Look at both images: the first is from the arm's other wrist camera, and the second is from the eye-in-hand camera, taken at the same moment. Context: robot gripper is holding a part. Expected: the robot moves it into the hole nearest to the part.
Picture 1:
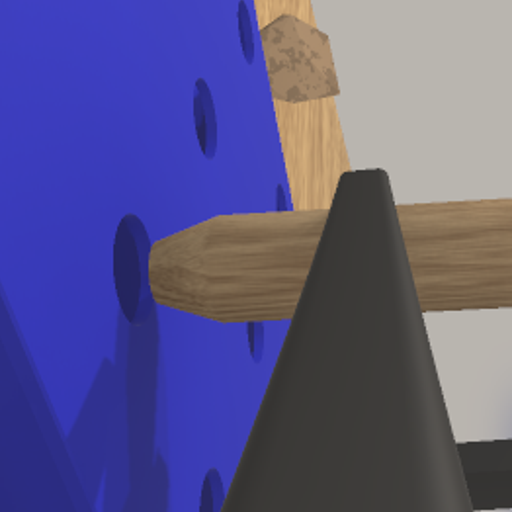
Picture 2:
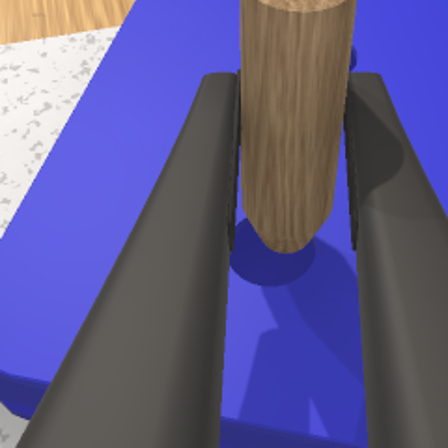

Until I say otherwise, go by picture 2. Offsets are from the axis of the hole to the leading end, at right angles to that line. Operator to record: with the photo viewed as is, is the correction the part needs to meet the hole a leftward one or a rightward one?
Leftward
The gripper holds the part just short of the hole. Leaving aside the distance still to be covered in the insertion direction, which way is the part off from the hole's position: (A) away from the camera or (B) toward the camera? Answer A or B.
A
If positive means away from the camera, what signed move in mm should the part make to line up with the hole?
-1.8 mm
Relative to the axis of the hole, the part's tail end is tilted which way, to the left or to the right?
right
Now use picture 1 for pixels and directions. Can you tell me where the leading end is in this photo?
(158, 272)
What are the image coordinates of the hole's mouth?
(135, 269)
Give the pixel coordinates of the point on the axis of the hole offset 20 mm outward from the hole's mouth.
(253, 259)
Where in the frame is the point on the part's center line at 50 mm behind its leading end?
(451, 256)
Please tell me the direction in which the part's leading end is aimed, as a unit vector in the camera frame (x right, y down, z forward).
[-1.00, 0.06, 0.04]
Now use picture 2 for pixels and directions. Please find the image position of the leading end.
(285, 231)
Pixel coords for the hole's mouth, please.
(271, 247)
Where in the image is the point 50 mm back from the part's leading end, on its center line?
(295, 51)
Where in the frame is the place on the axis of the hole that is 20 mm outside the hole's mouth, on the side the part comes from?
(269, 186)
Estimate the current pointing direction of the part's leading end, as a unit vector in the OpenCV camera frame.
[-0.05, 0.74, 0.68]
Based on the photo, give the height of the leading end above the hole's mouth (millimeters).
2.7 mm
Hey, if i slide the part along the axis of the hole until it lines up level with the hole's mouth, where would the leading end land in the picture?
(285, 239)
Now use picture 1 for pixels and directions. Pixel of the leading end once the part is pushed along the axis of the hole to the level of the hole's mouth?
(143, 273)
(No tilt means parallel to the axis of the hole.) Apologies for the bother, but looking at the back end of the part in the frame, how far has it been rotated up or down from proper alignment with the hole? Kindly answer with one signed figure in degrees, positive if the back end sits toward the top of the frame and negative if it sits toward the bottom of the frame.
-2°
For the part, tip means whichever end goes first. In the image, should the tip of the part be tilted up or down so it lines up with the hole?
down
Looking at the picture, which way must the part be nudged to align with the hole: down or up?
Up
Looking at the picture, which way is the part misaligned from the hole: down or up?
Down
